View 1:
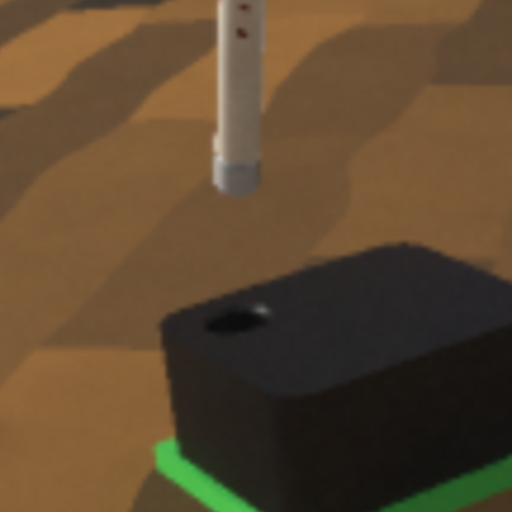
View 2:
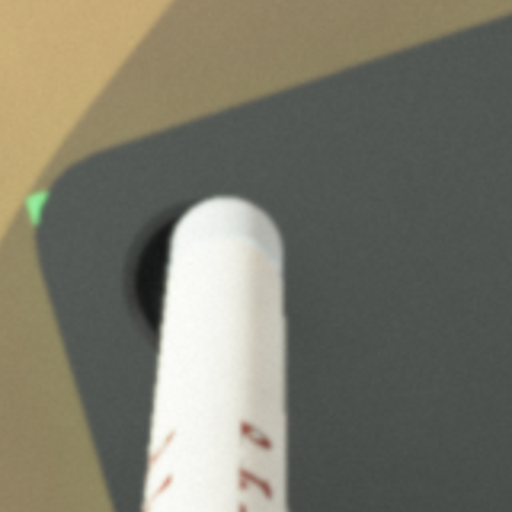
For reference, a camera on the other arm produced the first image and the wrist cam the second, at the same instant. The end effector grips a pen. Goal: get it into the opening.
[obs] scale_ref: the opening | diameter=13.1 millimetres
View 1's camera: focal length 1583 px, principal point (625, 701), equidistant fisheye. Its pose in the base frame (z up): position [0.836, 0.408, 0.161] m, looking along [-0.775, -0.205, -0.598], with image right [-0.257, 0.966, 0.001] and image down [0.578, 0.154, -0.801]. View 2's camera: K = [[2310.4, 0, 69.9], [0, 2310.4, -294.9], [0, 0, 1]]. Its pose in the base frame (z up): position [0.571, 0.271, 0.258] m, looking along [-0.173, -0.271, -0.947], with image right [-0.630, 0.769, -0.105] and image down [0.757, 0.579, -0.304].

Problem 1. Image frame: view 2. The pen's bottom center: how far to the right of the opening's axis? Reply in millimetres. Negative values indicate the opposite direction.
3.5
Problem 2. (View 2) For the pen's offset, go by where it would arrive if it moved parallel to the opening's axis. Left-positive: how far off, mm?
-3.5 mm
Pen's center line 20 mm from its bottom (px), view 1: (239, 110)
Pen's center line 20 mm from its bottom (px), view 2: (223, 347)
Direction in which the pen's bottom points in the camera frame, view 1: [-0.19, 0.49, 0.85]
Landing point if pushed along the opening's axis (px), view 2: (240, 271)
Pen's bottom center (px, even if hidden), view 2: (227, 246)
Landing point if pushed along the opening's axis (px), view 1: (252, 314)
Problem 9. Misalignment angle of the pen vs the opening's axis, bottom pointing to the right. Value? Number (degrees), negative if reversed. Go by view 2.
-1
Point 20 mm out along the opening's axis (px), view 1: (226, 229)
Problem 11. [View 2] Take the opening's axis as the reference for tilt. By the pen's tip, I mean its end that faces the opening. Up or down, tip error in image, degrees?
Up 26°
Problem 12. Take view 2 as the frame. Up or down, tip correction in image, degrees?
Down 26°
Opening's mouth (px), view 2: (203, 281)
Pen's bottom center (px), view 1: (238, 185)
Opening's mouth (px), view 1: (237, 319)
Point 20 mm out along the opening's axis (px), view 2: (191, 265)
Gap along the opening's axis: 28.6 mm
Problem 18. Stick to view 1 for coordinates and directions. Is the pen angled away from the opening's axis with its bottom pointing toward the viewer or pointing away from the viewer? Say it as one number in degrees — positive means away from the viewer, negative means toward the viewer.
25
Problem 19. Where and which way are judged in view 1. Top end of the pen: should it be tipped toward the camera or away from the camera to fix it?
away
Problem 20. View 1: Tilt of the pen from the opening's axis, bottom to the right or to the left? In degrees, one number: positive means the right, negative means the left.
-5
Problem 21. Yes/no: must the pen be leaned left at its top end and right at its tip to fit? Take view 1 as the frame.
yes
